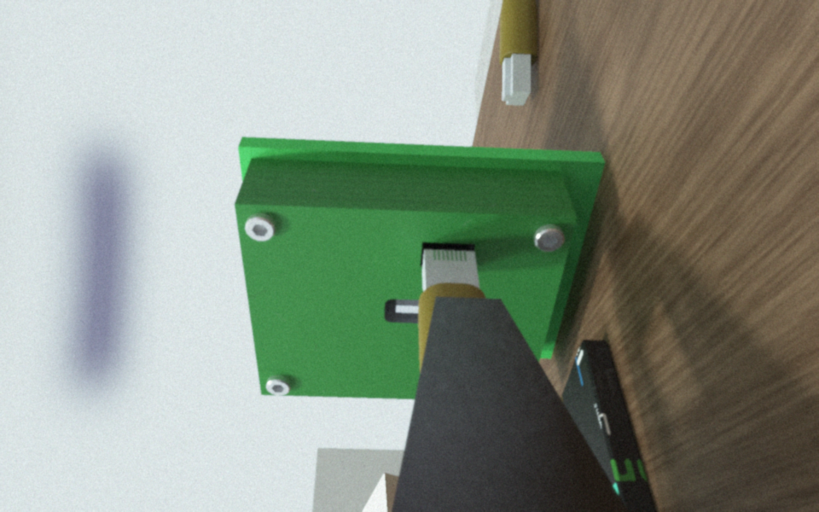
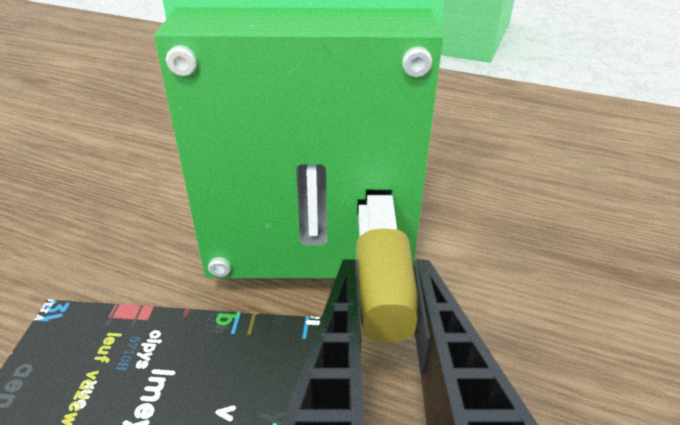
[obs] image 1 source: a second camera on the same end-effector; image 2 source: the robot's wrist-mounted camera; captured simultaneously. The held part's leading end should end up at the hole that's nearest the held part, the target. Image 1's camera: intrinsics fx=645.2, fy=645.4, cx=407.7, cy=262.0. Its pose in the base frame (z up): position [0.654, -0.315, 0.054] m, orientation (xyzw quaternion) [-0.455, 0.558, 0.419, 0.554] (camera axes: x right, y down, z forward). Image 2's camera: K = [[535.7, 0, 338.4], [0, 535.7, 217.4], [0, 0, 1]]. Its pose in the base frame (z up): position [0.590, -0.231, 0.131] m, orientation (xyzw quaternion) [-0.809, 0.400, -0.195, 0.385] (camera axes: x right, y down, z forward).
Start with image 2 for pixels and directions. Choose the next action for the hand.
It's lined up and straight, so slide it straight in.
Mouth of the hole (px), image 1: (447, 255)
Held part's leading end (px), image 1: (448, 260)
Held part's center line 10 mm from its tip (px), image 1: (450, 289)
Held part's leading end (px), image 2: (378, 212)
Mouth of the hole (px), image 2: (377, 207)
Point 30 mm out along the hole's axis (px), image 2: (385, 284)
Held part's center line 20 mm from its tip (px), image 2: (383, 261)
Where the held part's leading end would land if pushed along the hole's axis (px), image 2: (378, 207)
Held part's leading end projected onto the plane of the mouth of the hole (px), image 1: (447, 255)
